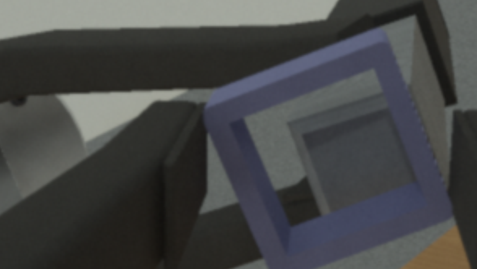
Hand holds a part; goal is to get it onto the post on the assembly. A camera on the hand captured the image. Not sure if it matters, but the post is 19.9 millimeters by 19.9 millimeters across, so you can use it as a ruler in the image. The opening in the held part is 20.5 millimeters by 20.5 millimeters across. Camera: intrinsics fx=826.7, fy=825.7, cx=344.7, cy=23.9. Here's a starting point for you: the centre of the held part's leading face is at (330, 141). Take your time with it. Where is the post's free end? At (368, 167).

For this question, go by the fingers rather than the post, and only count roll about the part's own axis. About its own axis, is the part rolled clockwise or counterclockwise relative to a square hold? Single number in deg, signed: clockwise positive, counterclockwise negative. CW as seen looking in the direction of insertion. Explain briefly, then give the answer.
Across its leading end, its midline runs from (245, 173) to (416, 109)
Square in the fingers, that would run from (237, 139) to (421, 144)
So it's rolled about 23° counterclockwise
Answer: -23
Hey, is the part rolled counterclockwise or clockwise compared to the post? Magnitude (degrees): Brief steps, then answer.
Across its leading end, its midline runs from (245, 173) to (416, 109)
Matched to the post, that would run from (244, 171) to (417, 112)
So it's rolled about 2° counterclockwise
Answer: 2° counterclockwise
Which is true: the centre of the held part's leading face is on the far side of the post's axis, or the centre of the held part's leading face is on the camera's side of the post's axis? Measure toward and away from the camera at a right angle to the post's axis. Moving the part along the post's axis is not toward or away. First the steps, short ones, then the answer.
Leading end at (330, 141), post at (368, 167)
Gap along the axis ≈ 4.2 mm
Pushed straight on, it lands at (333, 132)
Its miss has a component of 24.3 px towards the camera
Scale that way ≈ 6.3 px/mm
Offset = 24.3 / 6.3 = 3.9 mm
Answer: camera's side
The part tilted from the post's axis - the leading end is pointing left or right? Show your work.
Leading end at (330, 141)
10 mm back along its center line: (329, 166)
If it were straight, that would be at (321, 166)
The difference has a component of 7.6 px right
At about 7.51 px/mm, that's 7.6 / 7.51 = 1.0 mm
Its tail end leans asin(1.0 / 10) = 6° that way, so its leading end points left
Answer: left
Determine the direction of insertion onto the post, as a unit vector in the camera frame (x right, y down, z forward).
[0.10, -0.19, 0.98]
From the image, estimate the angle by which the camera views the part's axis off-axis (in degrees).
19
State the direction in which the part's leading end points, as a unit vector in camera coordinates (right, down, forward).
[-0.01, -0.19, 0.98]
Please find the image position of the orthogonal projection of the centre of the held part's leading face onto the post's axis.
(366, 177)
